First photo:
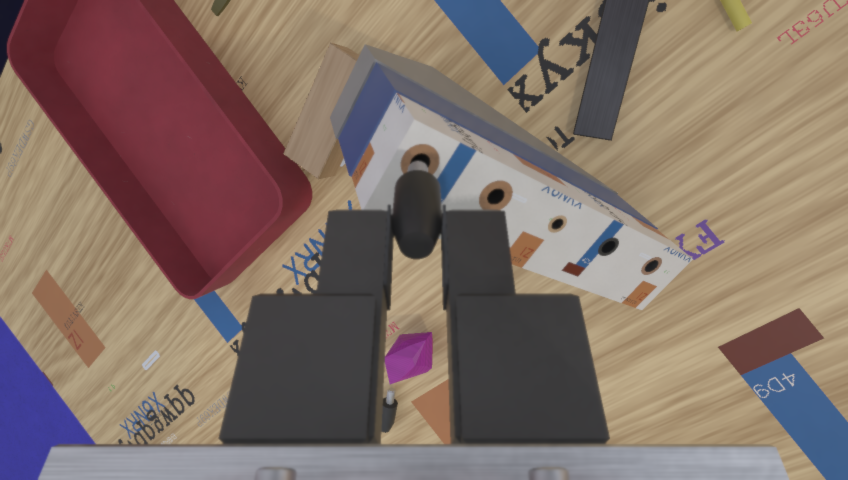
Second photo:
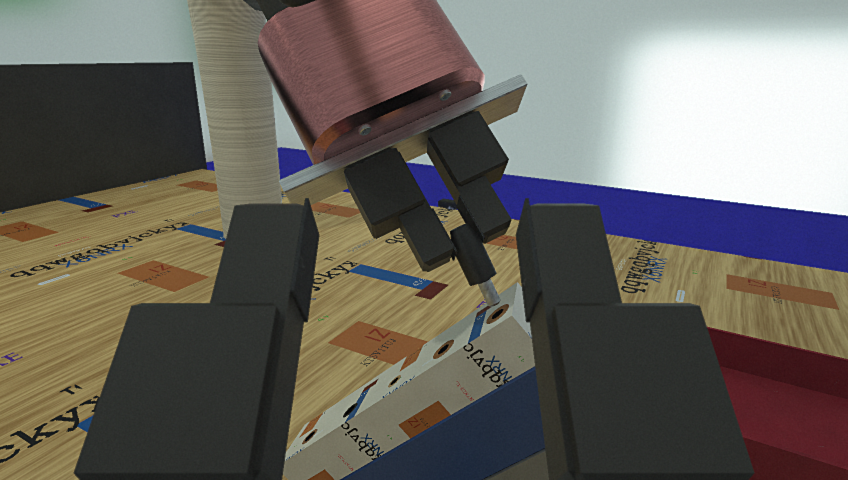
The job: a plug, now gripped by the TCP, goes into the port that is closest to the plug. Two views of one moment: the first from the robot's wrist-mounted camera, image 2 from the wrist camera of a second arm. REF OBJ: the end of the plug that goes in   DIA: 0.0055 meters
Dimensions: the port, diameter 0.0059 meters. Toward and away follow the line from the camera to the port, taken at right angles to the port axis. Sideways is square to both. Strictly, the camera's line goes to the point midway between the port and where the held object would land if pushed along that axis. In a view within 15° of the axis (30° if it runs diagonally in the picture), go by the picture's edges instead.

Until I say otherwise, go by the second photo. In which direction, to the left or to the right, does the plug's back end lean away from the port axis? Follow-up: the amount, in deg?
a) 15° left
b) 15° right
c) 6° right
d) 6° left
b
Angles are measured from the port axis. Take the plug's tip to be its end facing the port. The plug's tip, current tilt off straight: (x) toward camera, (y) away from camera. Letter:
x
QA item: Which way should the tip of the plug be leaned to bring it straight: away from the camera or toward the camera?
The tip should be leaned 4° away from the camera.
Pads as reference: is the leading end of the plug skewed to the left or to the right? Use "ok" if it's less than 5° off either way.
ok
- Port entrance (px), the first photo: (420, 162)
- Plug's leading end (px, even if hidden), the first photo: (417, 168)
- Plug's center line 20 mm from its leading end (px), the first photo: (417, 210)
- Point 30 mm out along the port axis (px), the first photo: (454, 221)
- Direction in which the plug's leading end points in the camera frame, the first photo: [0.00, -0.62, 0.79]
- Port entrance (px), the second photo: (497, 313)
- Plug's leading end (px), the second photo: (495, 304)
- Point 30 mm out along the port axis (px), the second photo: (448, 256)
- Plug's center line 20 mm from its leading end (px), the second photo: (473, 258)
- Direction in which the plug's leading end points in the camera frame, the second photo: [0.43, 0.90, 0.04]
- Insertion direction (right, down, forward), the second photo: [0.65, 0.76, 0.11]
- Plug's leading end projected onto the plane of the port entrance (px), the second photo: (500, 311)
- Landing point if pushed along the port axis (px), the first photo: (414, 163)
